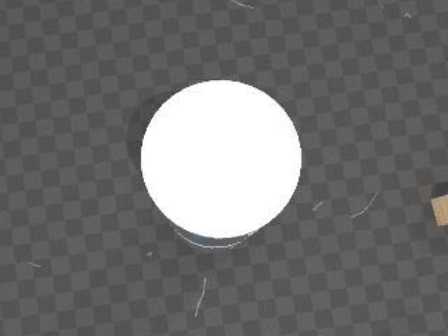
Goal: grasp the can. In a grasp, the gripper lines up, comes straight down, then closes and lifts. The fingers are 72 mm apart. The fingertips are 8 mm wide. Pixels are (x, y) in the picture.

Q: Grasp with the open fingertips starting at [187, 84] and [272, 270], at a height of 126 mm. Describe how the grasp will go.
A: It's held firmly, and lifts cleanly.
